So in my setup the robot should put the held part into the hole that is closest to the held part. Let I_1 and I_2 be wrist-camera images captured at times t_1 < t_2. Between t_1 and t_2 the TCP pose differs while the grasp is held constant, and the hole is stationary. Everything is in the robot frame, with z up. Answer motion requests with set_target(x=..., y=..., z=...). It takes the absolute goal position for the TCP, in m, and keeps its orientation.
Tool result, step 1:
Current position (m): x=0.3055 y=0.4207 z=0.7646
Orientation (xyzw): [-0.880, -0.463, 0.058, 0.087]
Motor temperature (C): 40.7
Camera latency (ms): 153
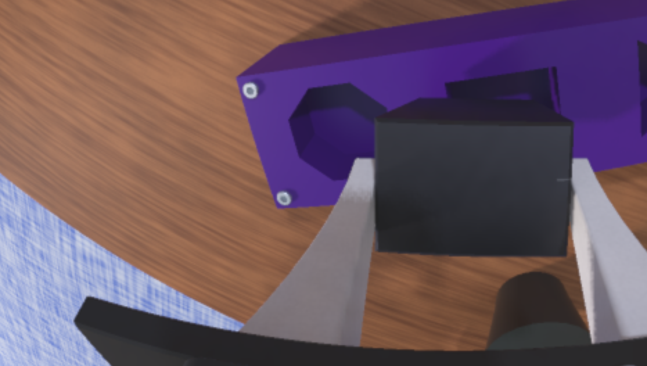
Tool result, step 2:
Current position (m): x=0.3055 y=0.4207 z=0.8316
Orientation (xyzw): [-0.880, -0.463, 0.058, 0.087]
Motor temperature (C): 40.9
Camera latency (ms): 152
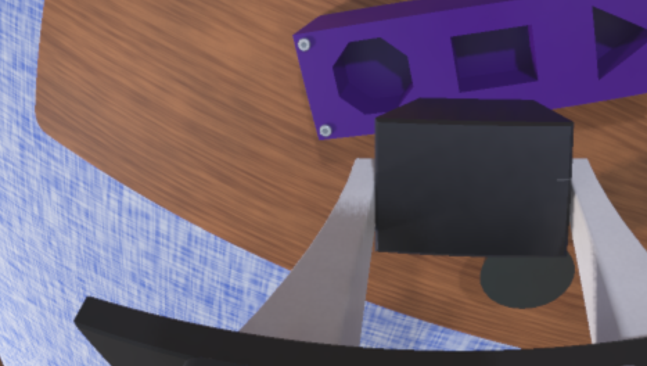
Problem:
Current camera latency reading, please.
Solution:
152 ms
